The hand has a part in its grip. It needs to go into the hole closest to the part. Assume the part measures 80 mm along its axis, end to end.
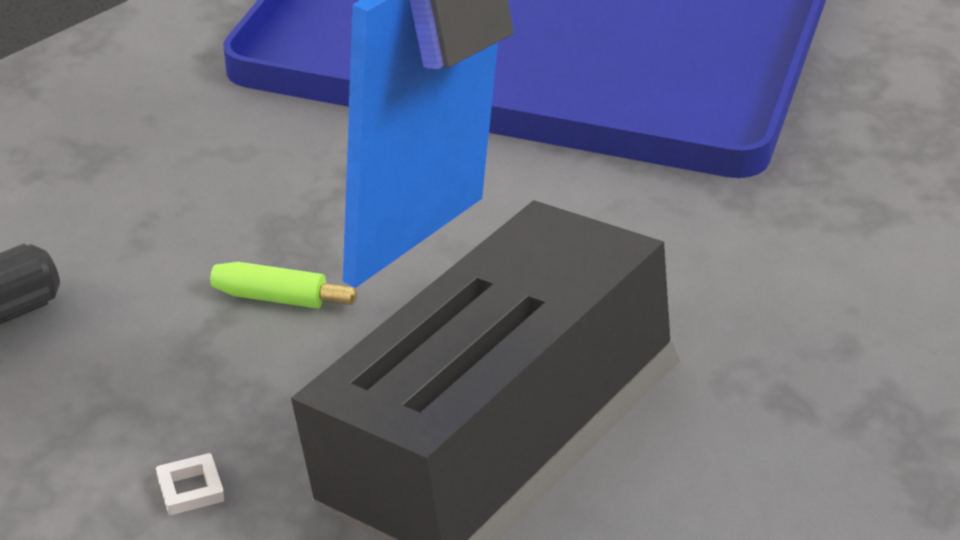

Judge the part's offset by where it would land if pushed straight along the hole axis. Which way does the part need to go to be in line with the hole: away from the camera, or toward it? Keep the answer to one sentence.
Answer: It needs to go toward the camera.
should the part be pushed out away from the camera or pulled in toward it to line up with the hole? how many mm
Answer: pulled in toward the camera, 2 mm
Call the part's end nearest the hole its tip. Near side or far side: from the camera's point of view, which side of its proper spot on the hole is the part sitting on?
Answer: Far side
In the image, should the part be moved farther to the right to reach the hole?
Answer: No
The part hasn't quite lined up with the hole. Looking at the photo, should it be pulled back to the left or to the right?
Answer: It should be pulled back to the left.
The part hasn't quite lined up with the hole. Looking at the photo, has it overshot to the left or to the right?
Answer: It has overshot to the right.
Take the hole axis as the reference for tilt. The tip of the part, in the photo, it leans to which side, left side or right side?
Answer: left
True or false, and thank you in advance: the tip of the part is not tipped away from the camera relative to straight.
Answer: False
